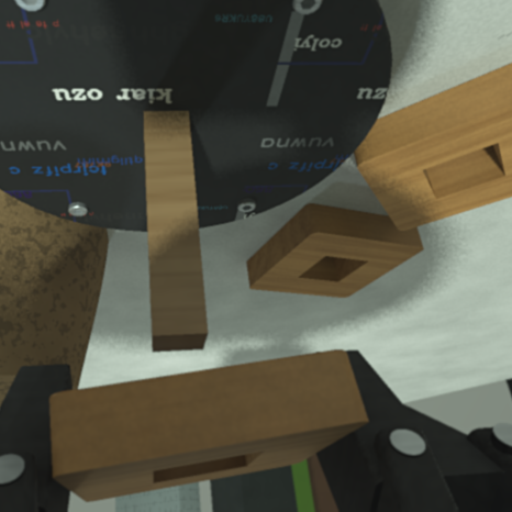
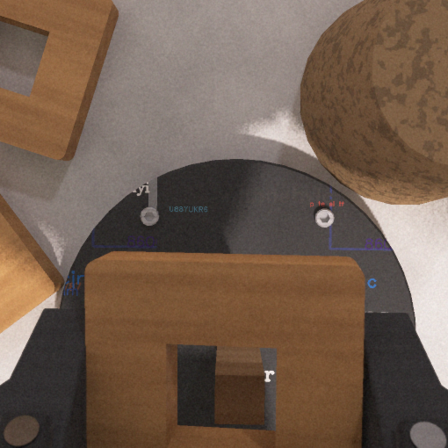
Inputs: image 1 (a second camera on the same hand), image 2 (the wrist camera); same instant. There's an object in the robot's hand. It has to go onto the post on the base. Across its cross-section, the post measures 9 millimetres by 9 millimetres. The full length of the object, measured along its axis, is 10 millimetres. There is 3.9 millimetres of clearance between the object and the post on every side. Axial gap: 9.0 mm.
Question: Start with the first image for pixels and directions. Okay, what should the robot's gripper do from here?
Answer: Tilt the object's rear end 6 degrees left, pivoting on its leading end. Shift the object 7 mm to the near side. Then guide it straight on.
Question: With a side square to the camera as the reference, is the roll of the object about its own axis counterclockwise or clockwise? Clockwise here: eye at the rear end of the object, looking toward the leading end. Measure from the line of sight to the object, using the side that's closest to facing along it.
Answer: Clockwise
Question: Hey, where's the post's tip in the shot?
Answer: (179, 343)
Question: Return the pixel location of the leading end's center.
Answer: (194, 405)
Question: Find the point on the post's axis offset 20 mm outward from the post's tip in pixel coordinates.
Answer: (186, 471)
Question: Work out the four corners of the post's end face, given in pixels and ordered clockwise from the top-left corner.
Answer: (152, 335), (208, 333), (203, 349), (152, 352)
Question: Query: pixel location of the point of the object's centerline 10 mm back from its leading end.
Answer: (204, 466)
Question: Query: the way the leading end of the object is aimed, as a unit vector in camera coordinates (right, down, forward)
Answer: [-0.17, -0.86, 0.48]
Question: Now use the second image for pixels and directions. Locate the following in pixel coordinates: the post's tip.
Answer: (239, 399)
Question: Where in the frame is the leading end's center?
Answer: (227, 378)
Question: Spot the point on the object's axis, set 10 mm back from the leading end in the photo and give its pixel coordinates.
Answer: (220, 400)
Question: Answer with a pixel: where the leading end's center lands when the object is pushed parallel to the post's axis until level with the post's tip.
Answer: (227, 364)
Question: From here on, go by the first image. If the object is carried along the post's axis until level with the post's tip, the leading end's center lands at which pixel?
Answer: (190, 353)
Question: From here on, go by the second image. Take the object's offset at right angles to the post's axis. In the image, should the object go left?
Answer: No
